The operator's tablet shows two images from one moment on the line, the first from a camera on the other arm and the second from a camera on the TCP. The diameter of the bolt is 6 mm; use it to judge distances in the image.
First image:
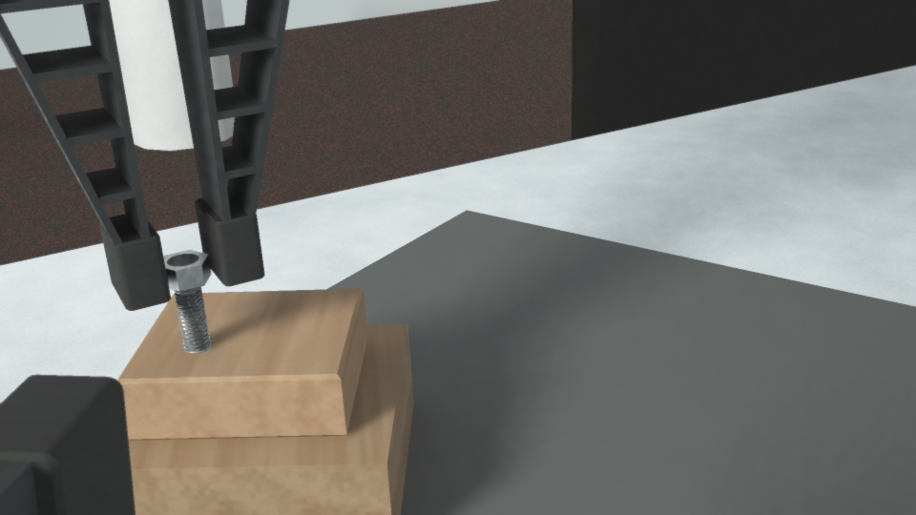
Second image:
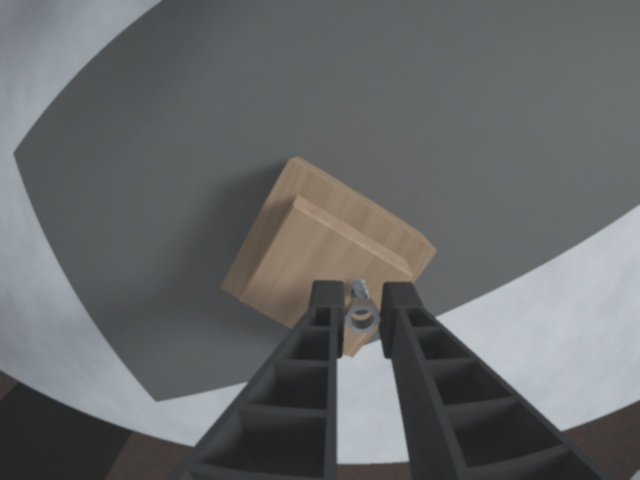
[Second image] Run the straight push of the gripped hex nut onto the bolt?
Yes. It's lined up and straight, so slide it straight on.
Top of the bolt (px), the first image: (187, 287)
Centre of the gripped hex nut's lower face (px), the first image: (186, 281)
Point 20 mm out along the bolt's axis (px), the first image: (172, 200)
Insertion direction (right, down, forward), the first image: [0.04, 0.91, 0.41]
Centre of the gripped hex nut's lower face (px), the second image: (361, 310)
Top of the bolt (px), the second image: (361, 308)
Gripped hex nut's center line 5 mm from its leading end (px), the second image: (362, 319)
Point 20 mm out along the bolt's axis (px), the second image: (366, 348)
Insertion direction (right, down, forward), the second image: [0.03, -0.31, 0.95]
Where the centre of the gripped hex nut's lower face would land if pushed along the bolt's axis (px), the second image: (360, 308)
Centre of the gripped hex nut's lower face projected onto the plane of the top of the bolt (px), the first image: (187, 286)

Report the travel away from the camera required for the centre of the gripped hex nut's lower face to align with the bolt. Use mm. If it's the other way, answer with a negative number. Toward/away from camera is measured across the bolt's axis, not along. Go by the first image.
-0.2

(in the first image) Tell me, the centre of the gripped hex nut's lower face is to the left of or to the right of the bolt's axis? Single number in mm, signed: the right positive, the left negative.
0.0
